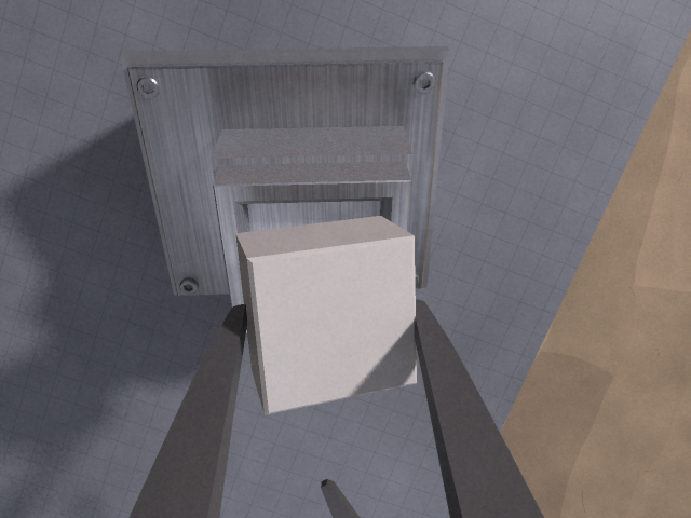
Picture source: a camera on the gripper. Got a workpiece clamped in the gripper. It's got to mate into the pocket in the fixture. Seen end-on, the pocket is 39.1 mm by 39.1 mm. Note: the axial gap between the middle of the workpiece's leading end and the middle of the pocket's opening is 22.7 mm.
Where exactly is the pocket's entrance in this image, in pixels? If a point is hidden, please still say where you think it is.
[315, 264]
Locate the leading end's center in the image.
[314, 292]
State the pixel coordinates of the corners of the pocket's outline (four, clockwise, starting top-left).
[241, 207], [385, 203], [380, 313], [255, 317]
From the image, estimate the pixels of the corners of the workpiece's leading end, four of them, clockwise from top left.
[239, 235], [376, 218], [381, 342], [254, 365]
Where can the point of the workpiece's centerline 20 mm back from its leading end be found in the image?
[336, 322]
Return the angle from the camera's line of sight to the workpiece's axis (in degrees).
23.8 deg
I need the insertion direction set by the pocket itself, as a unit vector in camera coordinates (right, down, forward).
[-0.04, -0.57, 0.82]
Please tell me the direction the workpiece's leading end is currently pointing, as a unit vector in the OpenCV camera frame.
[-0.28, -0.27, 0.92]
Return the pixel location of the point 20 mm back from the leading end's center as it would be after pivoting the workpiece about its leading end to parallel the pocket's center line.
[314, 347]
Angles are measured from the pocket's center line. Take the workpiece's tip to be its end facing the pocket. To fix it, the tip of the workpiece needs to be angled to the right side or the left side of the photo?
It needs to be angled to the right side.
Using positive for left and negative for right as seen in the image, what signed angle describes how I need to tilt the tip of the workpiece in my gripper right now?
-13.7°
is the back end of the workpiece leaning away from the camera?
no
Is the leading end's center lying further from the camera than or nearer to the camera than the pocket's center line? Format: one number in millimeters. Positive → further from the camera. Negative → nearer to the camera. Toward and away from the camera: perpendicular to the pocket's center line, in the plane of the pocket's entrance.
-7
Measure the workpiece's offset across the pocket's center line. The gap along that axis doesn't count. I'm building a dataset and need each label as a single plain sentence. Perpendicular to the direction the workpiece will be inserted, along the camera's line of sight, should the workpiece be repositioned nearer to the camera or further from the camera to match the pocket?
It should be repositioned further from the camera.
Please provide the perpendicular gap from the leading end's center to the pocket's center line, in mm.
7 mm
